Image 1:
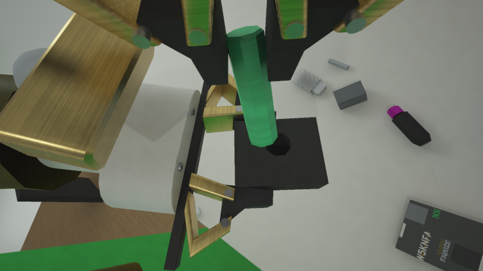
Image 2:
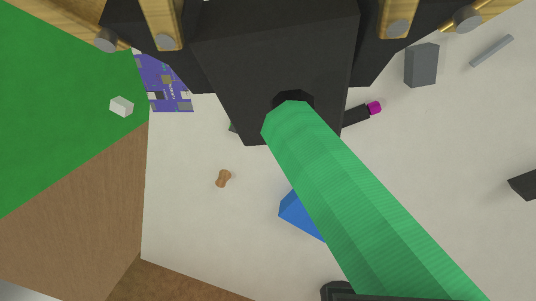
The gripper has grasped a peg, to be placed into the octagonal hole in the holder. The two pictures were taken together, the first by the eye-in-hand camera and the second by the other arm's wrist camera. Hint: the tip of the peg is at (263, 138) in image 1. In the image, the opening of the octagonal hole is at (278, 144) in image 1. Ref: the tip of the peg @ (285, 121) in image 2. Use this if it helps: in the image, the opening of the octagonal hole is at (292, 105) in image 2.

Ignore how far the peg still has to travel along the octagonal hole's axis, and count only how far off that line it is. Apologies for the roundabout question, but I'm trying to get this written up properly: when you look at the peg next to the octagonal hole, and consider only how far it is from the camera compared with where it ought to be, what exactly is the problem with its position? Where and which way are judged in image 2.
It's too close to the camera
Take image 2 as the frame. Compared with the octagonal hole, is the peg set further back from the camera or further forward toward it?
Further forward
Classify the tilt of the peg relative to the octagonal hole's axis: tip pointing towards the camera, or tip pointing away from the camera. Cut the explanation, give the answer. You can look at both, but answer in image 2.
away
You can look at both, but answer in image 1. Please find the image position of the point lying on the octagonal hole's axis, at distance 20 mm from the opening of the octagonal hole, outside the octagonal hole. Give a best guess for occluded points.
(282, 129)
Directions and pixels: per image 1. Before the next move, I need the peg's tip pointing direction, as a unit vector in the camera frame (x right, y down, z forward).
[0.21, 0.75, 0.63]
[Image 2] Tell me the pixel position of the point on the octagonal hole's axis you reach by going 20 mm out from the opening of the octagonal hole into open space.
(294, 159)
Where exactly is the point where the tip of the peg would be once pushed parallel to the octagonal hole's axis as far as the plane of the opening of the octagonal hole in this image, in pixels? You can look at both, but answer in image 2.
(284, 85)
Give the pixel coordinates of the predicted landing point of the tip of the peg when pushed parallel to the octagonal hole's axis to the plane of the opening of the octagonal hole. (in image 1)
(262, 147)
